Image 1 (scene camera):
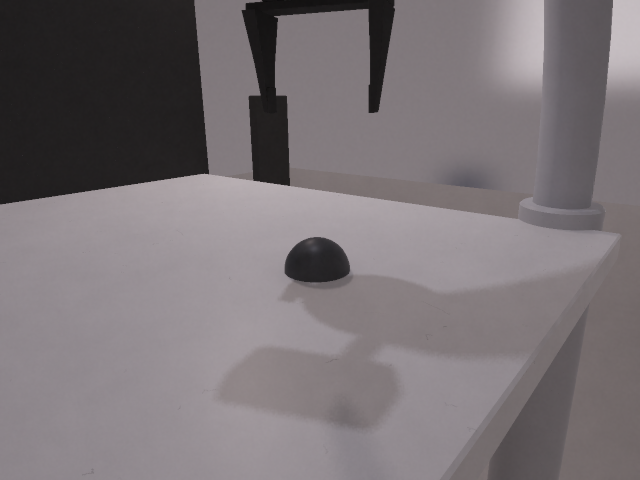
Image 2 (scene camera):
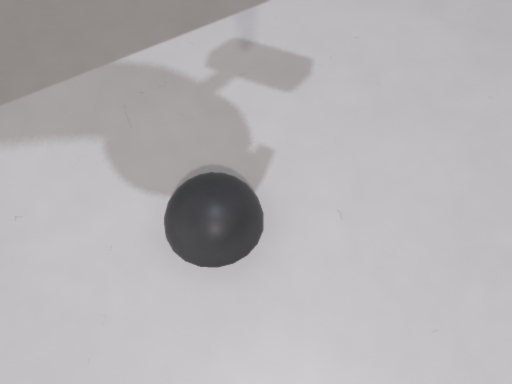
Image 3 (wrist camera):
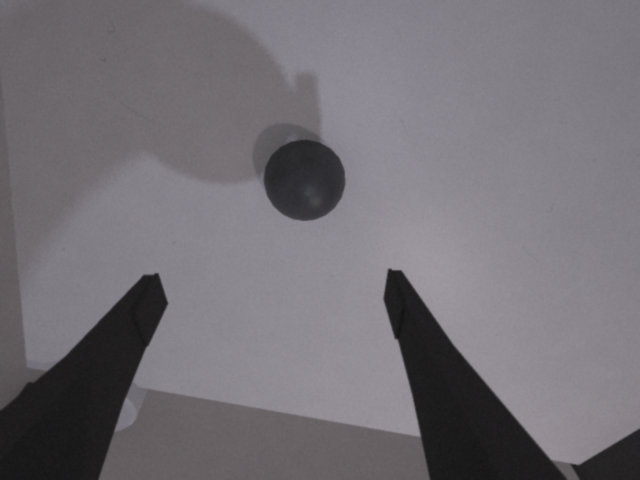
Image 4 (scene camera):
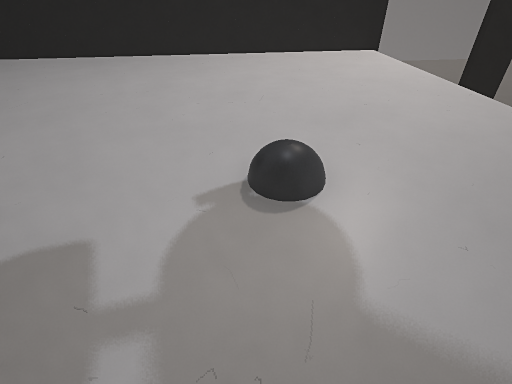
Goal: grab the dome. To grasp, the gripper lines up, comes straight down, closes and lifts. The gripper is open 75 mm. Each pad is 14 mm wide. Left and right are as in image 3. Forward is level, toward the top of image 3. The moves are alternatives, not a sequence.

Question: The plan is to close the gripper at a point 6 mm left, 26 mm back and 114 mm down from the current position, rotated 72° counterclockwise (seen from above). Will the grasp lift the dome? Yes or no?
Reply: No

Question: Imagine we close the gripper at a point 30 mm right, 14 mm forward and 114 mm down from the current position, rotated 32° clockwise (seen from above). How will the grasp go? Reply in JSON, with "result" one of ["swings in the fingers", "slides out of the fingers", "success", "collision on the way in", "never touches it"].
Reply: {"result": "never touches it"}

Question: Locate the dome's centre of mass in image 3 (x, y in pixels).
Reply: [304, 186]

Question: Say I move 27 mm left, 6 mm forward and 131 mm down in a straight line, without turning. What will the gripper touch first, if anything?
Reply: The dome

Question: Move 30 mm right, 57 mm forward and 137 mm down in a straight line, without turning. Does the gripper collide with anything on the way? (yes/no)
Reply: yes
